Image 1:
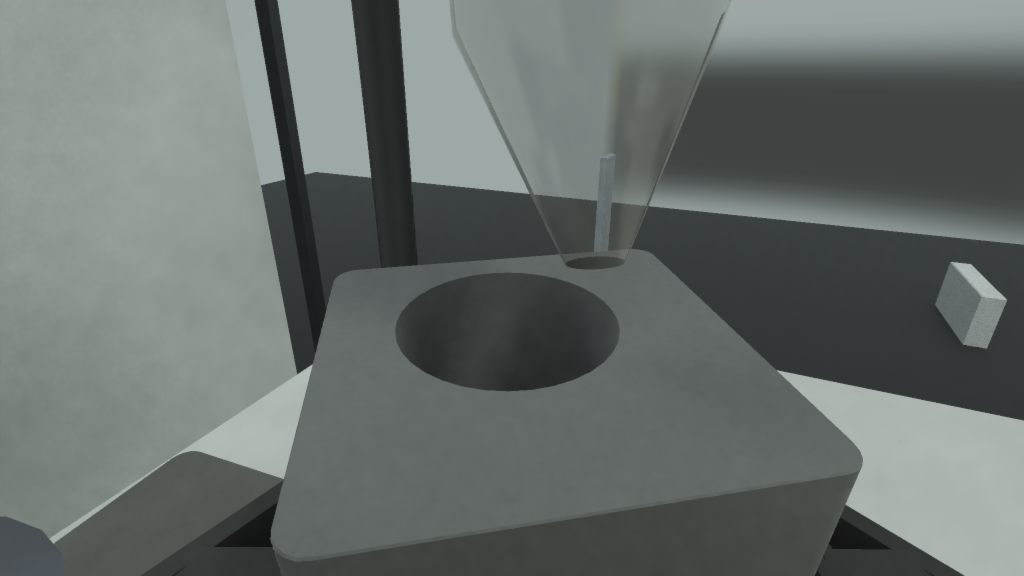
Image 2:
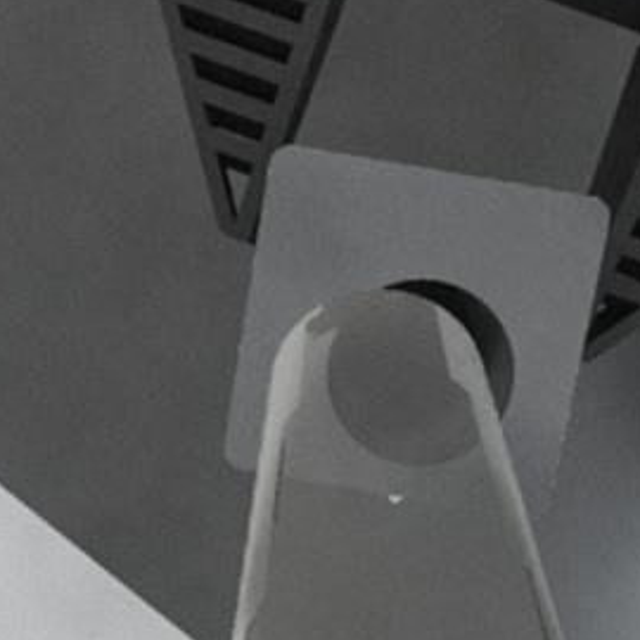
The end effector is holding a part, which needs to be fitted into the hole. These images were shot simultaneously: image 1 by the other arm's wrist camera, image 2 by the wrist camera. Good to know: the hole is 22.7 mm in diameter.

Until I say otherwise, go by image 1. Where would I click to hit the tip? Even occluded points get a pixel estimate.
(594, 262)
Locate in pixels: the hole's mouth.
(507, 320)
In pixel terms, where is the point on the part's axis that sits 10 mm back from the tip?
(590, 146)
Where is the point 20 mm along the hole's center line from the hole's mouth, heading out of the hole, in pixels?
(507, 118)
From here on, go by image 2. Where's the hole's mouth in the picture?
(420, 373)
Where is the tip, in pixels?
(373, 328)
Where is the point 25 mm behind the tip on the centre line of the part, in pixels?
(379, 416)
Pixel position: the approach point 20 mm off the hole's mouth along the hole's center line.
(433, 398)
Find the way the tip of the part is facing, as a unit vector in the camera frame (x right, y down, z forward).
[0.03, -0.40, 0.91]
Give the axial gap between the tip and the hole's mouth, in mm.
8.3
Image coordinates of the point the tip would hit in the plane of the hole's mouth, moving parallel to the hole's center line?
(370, 321)
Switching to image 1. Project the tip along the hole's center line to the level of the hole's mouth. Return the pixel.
(588, 341)
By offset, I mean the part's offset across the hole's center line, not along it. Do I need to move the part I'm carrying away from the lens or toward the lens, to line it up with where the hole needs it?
I need to move it away from the lens.
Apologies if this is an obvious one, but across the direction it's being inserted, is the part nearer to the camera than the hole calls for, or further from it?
nearer
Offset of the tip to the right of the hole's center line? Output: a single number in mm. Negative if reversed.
8.1
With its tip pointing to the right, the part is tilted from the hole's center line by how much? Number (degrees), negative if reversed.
6
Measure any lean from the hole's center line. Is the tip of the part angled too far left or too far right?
Too far right
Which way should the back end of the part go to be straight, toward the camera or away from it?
Toward the camera, by 13°.
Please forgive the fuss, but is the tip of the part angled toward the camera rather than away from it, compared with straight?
Yes
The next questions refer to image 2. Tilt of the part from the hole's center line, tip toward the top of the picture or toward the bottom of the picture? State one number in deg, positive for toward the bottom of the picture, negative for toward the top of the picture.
-14
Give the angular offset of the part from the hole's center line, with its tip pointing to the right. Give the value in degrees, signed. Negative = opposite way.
0
